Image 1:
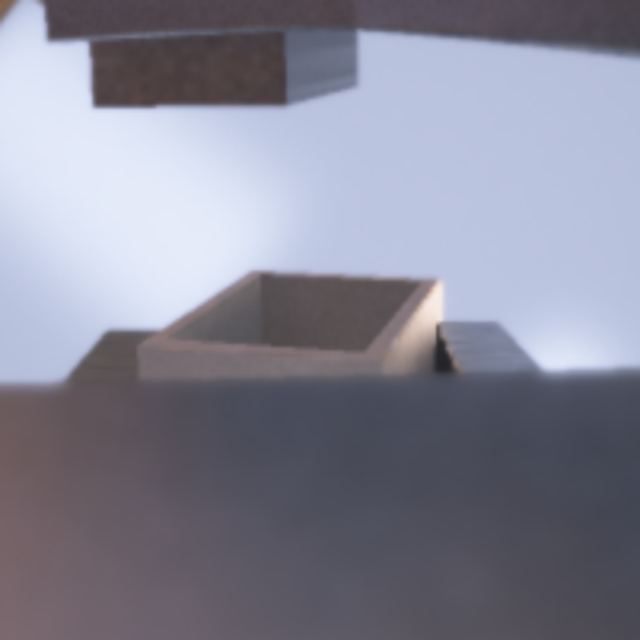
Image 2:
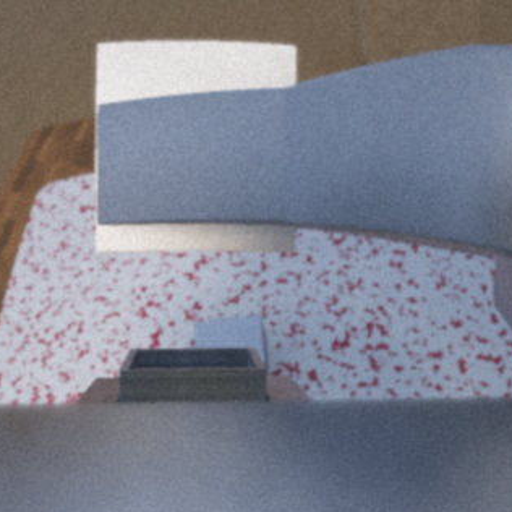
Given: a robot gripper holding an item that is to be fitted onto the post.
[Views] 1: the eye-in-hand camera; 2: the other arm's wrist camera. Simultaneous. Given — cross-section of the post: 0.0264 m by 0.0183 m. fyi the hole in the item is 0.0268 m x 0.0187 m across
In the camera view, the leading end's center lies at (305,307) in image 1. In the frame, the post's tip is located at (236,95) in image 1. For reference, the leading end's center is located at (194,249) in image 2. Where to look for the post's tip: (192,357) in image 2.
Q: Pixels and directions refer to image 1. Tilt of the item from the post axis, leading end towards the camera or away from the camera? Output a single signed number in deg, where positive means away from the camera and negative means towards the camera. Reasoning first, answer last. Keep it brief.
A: Leading end at (305,307)
10 mm back along its center line: (307,401)
If it were straight, that would be at (307,401)
The difference has a component of 0.4 px towards the camera
At about 3.43 px/mm, that's 0.4 / 3.43 = 0.1 mm
Its rear end leans asin(0.1 / 10) = 1° that way, so its leading end points away from the camera
Final answer: 1

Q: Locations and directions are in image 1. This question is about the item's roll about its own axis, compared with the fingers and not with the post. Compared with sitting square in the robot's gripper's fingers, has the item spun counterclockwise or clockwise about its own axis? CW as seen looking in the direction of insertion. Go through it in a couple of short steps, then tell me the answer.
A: Across its leading end, its midline runs from (200,301) to (416,313)
Square in the fingers, that would run from (192,310) to (417,305)
So it's rolled about 17° counterclockwise
Final answer: Counterclockwise

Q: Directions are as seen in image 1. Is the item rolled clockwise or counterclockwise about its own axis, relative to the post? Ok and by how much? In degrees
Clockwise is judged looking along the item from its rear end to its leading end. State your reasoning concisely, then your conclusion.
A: Across its leading end, its midline runs from (200,301) to (416,313)
Matched to the post, that would run from (200,302) to (416,313)
So it's rolled about 1° counterclockwise
Final answer: 1 deg counterclockwise

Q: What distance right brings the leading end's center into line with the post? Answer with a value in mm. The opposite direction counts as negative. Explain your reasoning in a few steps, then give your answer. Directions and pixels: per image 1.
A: Leading end at (305,307), post at (236,95)
Gap along the axis ≈ 21.1 mm
Pushed straight on, it lands at (300,95)
Its miss has a component of 63.8 px right
Scale that way ≈ 10.31 px/mm
Offset = 63.8 / 10.31 = 6.2 mm
Final answer: -6.2

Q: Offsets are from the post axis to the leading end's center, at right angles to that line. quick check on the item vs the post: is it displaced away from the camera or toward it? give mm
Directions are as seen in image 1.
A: toward the camera, 2.6 mm

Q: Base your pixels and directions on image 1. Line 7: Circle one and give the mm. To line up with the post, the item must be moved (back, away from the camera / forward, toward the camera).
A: Back, away from the camera, 2.6 mm

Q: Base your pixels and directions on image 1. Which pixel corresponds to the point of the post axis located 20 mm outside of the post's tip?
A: (243,292)

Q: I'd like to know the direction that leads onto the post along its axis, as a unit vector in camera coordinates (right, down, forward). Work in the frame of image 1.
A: [-0.01, -0.96, -0.29]

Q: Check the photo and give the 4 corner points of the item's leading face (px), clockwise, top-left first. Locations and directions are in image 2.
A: (96,252), (115,248), (271,248), (294,253)

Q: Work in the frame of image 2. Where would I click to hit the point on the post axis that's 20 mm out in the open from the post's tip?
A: (191,254)

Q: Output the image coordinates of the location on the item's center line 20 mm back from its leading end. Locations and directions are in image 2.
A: (195,136)

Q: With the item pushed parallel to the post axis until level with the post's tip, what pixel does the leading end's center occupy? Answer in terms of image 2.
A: (195,366)
